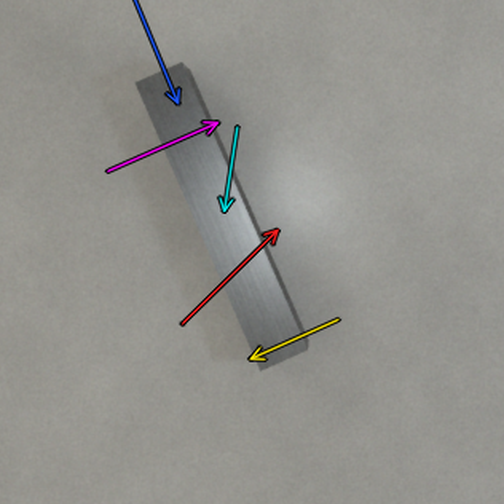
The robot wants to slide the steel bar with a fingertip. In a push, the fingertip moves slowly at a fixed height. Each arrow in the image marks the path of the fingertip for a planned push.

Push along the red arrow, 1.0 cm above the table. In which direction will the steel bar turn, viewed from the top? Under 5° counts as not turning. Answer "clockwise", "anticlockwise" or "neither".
anticlockwise
